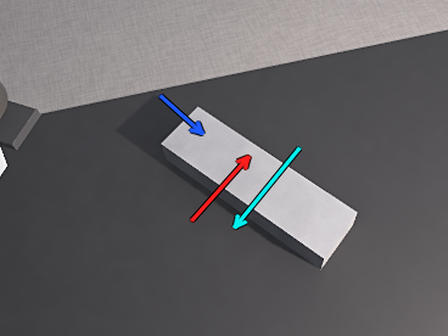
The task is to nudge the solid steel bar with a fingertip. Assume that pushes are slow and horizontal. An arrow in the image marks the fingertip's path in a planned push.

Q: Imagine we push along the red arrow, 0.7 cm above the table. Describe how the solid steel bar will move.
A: It slides, and turns clockwise by about 30° (seen from above).
